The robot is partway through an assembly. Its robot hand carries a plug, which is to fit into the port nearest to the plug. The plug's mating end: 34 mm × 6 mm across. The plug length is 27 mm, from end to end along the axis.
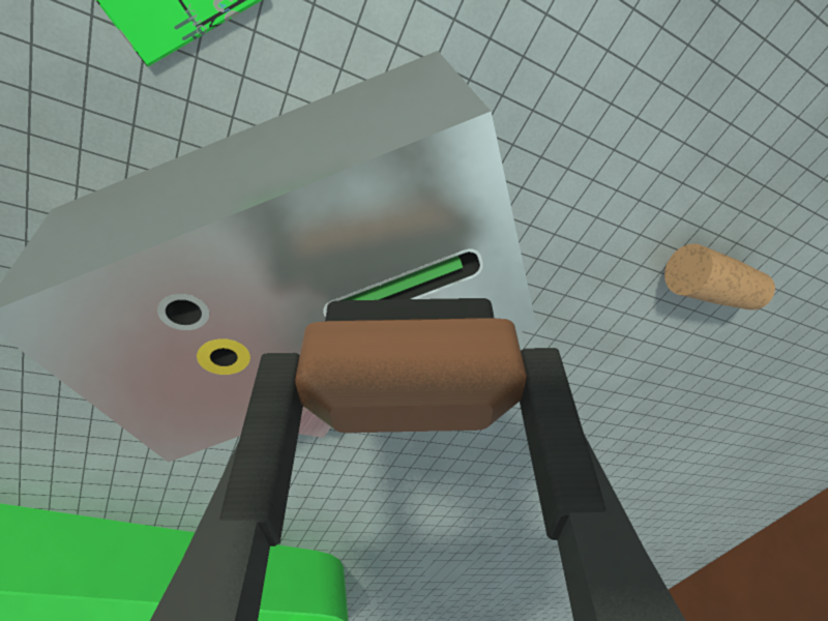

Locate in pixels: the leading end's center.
(409, 309)

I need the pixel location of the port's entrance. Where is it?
(403, 289)

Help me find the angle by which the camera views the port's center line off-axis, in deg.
39.5

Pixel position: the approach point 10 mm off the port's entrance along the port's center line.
(412, 319)

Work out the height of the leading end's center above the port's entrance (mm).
5.7

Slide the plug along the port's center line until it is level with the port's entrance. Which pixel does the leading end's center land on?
(404, 292)

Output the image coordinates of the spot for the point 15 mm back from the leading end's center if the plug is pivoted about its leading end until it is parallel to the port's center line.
(424, 360)

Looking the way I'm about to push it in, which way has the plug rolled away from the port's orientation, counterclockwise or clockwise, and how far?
Clockwise, 17.2°.

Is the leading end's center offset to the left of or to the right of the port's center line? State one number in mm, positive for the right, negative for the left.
0.1

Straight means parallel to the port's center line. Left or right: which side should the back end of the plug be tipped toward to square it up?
Right

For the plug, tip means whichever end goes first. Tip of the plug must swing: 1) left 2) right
1

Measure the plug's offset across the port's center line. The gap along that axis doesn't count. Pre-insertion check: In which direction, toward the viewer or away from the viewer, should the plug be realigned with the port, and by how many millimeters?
Toward the viewer, 1.0 mm

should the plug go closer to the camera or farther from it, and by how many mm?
closer to the camera, 1.0 mm
